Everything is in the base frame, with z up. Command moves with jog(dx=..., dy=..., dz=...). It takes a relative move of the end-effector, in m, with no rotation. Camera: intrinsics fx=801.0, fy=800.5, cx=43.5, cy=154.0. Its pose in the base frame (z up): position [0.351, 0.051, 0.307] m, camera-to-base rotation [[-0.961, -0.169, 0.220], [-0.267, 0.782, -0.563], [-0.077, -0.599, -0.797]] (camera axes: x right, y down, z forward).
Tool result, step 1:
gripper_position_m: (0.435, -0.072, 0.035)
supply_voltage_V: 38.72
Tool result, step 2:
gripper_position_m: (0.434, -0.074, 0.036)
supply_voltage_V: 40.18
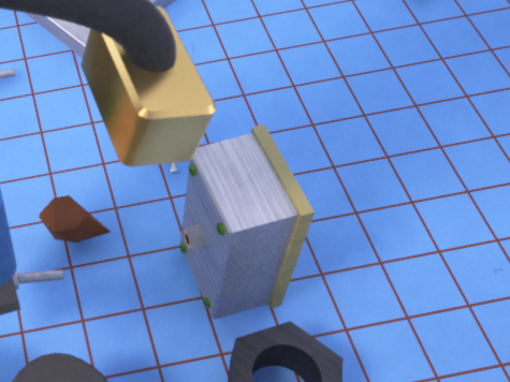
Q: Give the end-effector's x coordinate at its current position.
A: 0.434 m
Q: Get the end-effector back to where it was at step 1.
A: jog(dx=0.001, dy=0.002, dz=-0.001)
